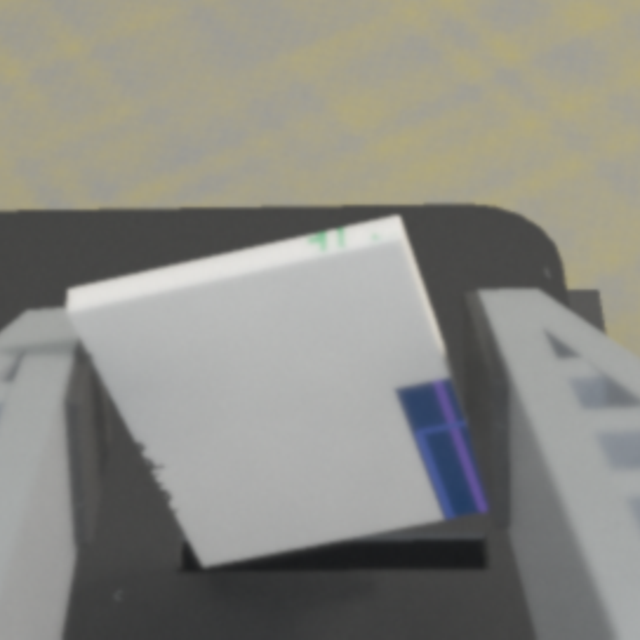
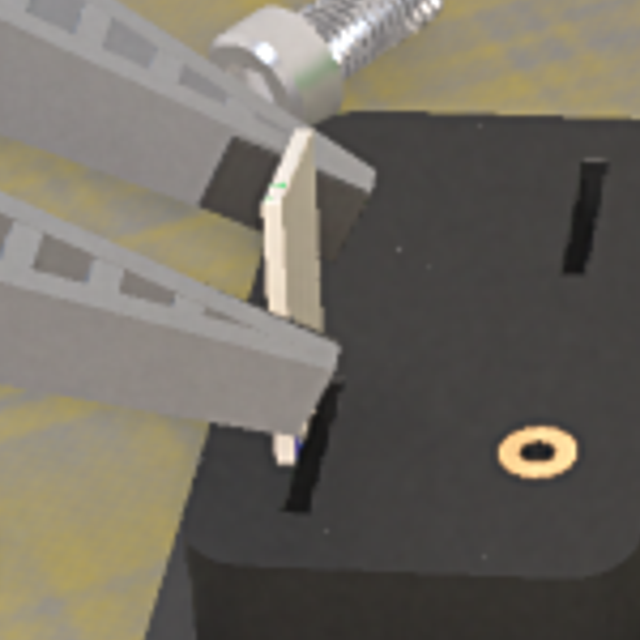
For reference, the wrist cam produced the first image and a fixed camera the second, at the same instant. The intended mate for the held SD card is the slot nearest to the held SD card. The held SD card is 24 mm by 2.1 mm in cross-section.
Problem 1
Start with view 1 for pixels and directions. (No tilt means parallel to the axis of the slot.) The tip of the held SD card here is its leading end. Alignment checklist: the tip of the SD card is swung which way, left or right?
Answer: right

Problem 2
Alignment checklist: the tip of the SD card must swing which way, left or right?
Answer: left

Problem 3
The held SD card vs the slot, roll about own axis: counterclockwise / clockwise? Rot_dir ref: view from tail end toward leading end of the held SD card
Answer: Counterclockwise

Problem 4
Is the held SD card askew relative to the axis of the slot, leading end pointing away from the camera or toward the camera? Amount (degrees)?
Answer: 1° away

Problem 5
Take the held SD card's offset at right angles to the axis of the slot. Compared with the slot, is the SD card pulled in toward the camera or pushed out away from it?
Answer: Pulled in
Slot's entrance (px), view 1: (332,552)
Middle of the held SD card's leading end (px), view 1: (347,528)
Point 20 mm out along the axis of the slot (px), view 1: (329,393)
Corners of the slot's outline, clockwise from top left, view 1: (181,538), (482,536), (485,566), (180,568)
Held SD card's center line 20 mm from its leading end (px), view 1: (278,371)
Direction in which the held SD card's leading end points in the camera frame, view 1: [0.28, 0.73, 0.62]
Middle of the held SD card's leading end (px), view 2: (301,420)
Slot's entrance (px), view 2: (313,443)
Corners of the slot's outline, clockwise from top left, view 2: (319,378), (343,379), (307,511), (282,510)
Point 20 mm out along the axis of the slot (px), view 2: (300,308)
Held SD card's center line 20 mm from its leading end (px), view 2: (293,262)
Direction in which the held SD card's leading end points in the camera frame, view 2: [0.01, 0.94, 0.34]
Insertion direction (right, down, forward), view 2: [0.02, 0.82, 0.56]
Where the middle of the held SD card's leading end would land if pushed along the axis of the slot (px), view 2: (304,450)
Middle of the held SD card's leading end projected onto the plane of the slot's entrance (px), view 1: (347,561)

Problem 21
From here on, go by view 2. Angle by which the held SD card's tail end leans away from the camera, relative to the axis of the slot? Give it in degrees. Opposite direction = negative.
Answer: +14

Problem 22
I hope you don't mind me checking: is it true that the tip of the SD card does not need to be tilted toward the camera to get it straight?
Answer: Yes
